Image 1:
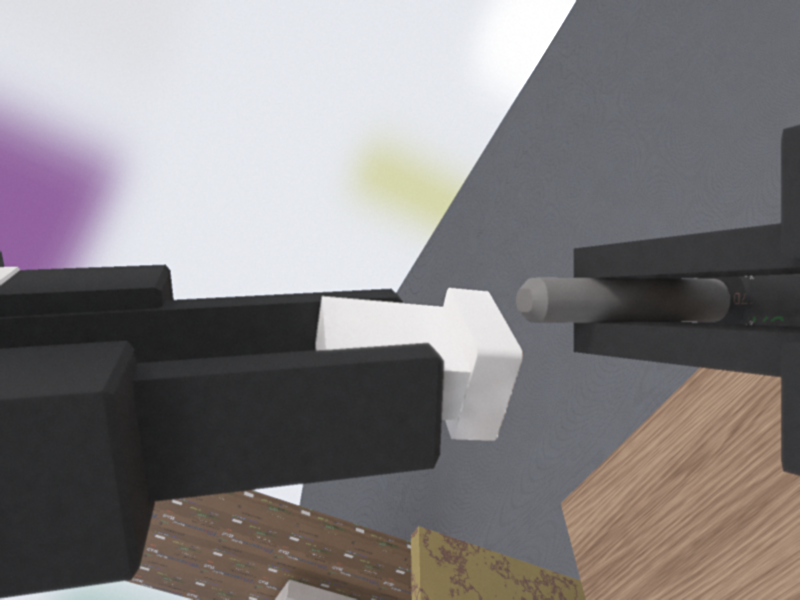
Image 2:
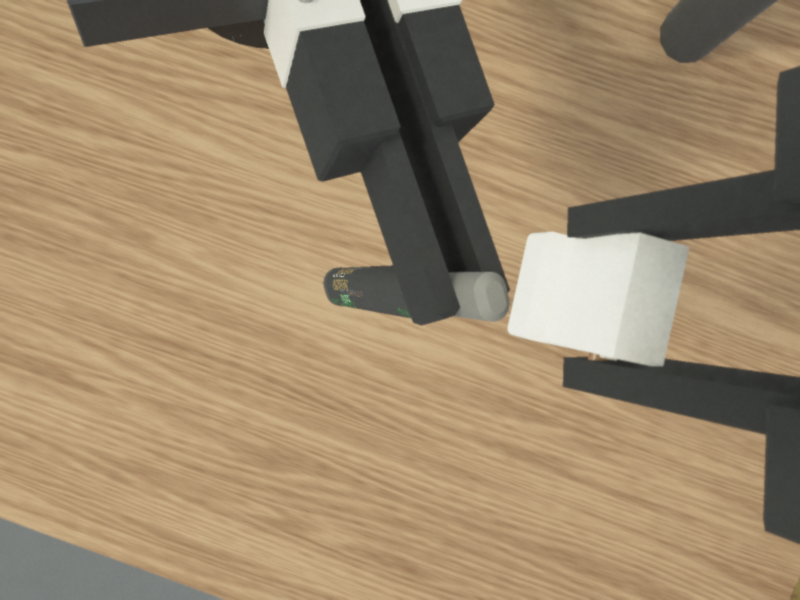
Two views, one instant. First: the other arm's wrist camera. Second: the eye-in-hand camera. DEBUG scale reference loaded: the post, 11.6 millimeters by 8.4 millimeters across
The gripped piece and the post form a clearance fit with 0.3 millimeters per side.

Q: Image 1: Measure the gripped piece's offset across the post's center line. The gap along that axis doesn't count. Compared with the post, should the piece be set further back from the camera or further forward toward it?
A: Further forward
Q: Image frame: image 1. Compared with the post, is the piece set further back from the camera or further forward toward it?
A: Further back
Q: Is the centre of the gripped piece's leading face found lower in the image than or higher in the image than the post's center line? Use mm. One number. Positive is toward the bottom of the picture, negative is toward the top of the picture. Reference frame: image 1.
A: 11.7
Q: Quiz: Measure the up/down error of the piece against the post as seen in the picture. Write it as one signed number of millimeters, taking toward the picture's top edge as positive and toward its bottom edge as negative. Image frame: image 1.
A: -11.7 mm
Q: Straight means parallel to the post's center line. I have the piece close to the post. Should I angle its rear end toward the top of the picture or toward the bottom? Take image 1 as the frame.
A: Bottom
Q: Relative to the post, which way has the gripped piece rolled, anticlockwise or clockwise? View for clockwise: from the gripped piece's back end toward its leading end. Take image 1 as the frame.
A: clockwise
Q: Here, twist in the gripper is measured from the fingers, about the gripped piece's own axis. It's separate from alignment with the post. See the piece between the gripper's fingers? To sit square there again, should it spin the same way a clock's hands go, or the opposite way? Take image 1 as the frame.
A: It should spin the opposite way to a clock's hands, by 11°.
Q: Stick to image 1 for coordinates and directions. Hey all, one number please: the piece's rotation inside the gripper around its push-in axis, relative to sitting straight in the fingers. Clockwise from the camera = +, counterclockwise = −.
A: 11°
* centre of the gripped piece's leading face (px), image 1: [491, 363]
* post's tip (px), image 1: [524, 300]
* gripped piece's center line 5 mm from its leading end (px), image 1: [466, 361]
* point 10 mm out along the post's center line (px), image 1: [473, 300]
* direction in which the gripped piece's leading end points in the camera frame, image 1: [0.97, 0.09, 0.21]
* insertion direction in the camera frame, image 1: [0.98, 0.00, 0.21]
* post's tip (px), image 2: [496, 297]
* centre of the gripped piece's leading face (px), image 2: [555, 292]
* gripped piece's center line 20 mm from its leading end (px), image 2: [609, 297]
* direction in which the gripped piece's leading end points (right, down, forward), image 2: [-0.27, -0.06, 0.96]
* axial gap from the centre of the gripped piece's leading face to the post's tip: 5.5 mm
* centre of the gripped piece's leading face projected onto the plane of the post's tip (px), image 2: [542, 291]
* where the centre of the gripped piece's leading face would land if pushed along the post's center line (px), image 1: [519, 362]
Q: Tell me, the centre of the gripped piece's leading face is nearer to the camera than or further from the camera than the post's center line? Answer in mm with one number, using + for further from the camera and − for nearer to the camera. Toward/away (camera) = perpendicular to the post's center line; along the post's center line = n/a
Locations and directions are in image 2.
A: 12.0
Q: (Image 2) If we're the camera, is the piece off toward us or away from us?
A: away from us
